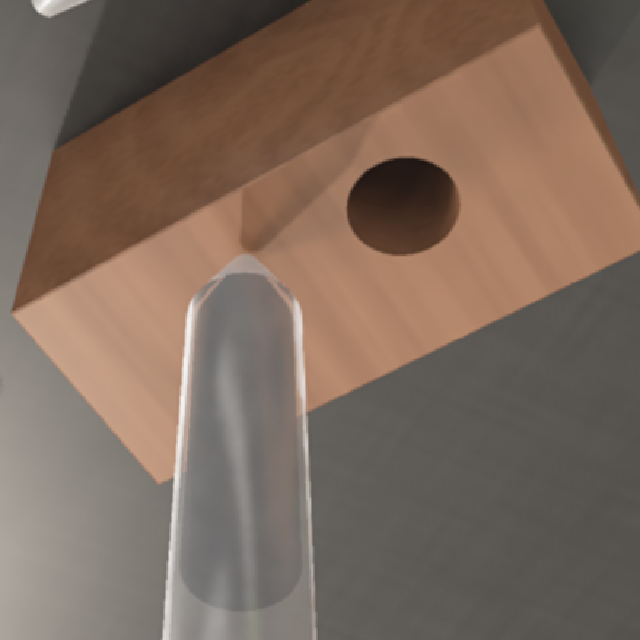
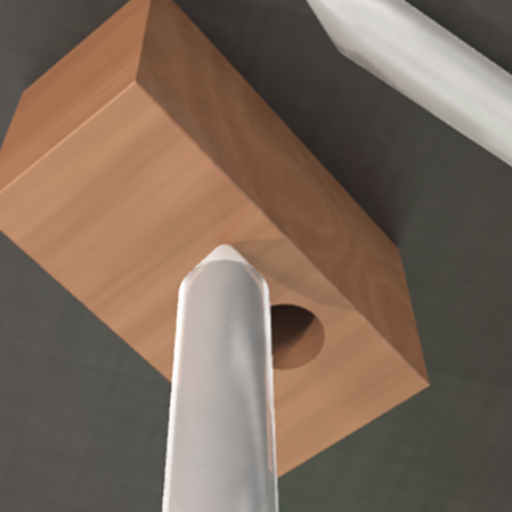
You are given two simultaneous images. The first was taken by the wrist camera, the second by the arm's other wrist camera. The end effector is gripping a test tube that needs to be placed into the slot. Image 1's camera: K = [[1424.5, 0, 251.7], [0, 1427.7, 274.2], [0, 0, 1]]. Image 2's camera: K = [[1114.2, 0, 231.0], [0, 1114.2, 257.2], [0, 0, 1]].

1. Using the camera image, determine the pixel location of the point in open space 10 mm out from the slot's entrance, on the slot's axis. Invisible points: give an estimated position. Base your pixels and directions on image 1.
[409, 246]
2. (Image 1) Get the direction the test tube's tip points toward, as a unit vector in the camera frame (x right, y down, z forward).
[0.00, -0.54, 0.84]
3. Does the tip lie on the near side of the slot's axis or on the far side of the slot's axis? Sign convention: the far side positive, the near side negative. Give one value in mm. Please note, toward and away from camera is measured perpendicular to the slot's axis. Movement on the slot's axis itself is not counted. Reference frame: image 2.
-20.4
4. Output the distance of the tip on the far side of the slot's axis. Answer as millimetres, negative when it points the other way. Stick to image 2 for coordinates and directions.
-20.4
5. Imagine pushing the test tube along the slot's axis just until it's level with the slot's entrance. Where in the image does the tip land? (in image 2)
[225, 246]
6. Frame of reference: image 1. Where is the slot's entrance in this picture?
[403, 207]
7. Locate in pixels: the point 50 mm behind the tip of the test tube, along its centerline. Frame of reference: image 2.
[221, 448]
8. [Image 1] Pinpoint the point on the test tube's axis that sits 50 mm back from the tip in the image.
[241, 514]
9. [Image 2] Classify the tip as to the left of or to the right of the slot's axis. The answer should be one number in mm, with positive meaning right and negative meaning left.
-10.3
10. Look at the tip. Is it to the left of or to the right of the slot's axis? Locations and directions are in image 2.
left
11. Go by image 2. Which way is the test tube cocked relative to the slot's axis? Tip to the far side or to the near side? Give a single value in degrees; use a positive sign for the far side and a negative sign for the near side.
0
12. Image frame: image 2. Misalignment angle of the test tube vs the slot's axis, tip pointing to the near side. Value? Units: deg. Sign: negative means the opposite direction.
0
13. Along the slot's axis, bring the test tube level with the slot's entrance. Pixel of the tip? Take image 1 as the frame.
[245, 256]
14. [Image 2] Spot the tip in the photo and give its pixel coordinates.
[224, 253]
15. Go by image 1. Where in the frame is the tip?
[245, 265]
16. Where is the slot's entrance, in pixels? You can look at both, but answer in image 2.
[283, 337]
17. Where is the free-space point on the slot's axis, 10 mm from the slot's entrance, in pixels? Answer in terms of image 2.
[285, 371]
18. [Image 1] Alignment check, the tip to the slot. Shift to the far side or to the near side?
near side
